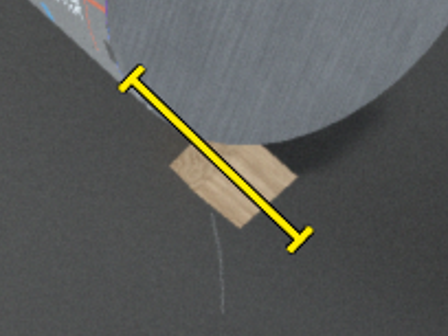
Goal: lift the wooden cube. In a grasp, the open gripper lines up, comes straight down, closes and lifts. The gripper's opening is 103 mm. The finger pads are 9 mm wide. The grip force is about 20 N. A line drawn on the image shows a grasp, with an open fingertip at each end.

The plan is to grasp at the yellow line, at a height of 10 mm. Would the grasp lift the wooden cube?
Yes.
